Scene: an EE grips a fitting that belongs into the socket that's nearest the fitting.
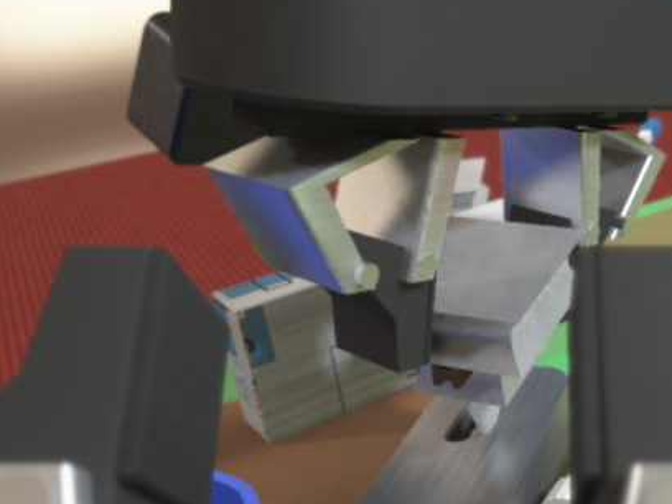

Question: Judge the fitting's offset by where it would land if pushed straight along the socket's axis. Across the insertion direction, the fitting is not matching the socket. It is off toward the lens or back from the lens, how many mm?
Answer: Toward the lens, 6.9 mm.

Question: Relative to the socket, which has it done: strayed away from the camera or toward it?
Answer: toward

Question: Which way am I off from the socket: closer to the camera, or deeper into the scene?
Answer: Closer to the camera.

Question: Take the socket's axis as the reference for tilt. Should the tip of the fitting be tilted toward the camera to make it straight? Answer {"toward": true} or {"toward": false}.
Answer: {"toward": true}

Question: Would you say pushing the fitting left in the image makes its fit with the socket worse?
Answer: No

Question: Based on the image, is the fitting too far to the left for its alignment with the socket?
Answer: No

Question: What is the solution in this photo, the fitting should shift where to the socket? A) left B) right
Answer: A

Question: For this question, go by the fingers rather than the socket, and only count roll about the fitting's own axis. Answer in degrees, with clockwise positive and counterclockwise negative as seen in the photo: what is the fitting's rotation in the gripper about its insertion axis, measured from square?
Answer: -17°

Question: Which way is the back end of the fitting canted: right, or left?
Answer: It's canted right.

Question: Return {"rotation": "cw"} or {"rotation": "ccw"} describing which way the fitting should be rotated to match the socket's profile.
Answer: {"rotation": "ccw"}

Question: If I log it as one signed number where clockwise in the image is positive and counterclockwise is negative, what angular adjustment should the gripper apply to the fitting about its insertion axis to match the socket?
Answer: -5°

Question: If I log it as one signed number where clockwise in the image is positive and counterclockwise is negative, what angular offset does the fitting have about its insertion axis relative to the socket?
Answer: 5°
